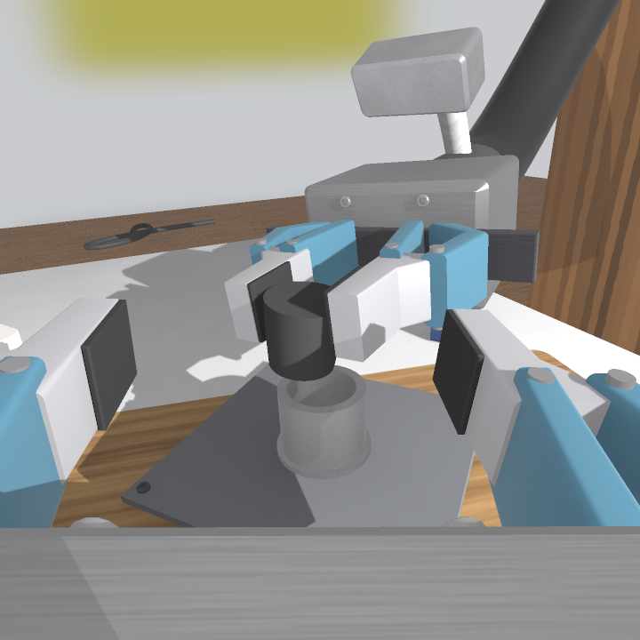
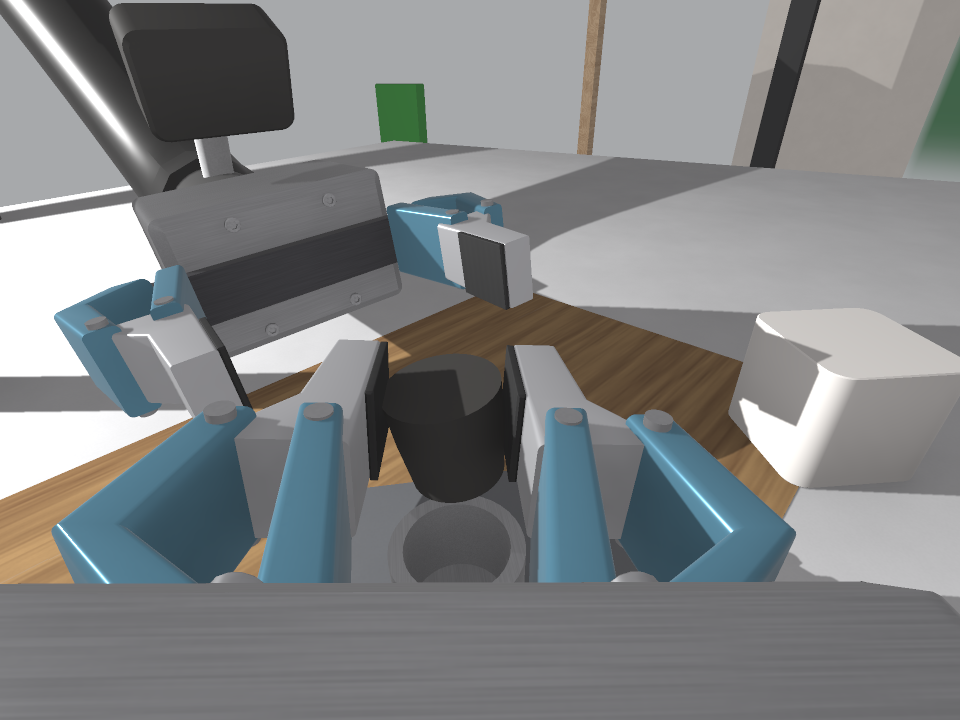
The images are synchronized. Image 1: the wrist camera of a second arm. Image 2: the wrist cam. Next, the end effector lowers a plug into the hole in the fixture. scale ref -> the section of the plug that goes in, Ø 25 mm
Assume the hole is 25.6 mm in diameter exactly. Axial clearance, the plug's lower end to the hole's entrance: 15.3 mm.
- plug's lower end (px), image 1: [301, 361]
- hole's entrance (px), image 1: [321, 386]
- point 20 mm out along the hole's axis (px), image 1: [319, 337]
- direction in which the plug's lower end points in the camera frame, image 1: [-0.07, 0.88, 0.47]
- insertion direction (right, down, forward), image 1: [0.04, 0.91, 0.41]
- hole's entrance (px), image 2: [456, 545]
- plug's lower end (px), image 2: [458, 467]
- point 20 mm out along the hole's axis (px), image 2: [453, 483]
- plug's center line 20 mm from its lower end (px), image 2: [443, 399]
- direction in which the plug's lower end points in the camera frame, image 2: [0.14, 0.85, 0.51]
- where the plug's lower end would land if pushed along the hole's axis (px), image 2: [460, 512]
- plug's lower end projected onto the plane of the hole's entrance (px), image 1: [304, 399]
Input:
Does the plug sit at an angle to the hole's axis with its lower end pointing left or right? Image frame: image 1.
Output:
left
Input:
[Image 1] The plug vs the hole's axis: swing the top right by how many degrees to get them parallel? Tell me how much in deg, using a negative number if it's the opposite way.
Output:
-6
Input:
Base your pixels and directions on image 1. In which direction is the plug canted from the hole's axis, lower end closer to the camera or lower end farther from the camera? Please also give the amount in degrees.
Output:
farther, 4°
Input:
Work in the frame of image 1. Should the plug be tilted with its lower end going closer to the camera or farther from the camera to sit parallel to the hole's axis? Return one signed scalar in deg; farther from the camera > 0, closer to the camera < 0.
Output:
-4
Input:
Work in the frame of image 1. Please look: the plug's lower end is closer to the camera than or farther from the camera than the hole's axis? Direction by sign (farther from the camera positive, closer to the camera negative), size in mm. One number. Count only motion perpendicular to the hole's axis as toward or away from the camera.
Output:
-7.8
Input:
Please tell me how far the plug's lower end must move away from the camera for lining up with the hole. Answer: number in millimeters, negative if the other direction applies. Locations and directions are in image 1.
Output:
7.8
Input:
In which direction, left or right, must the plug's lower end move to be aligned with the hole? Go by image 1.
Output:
right
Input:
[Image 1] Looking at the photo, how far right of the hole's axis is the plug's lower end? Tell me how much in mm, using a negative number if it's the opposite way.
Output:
-6.4
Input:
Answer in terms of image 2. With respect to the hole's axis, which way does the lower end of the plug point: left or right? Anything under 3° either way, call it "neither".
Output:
right
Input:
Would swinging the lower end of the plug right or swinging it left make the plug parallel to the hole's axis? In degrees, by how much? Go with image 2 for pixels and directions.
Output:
left, 7°
